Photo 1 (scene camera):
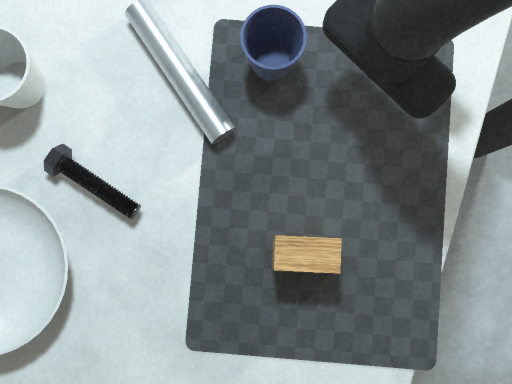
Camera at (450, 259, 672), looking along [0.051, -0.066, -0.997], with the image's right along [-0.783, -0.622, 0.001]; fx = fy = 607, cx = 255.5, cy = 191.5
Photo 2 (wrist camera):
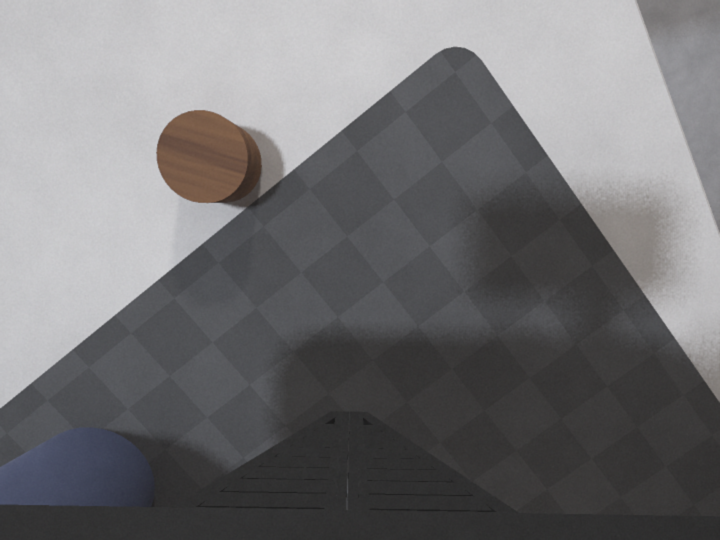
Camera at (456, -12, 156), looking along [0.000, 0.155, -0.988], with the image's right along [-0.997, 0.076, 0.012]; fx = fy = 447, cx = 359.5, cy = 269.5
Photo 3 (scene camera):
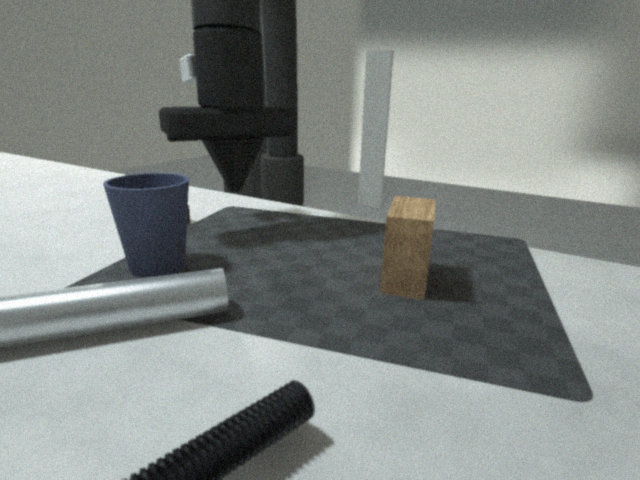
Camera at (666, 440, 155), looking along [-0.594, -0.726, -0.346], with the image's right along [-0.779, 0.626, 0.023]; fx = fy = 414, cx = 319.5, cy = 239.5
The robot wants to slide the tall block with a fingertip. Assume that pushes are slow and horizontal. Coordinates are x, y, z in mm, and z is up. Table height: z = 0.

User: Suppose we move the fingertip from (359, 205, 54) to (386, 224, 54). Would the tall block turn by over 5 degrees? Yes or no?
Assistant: No
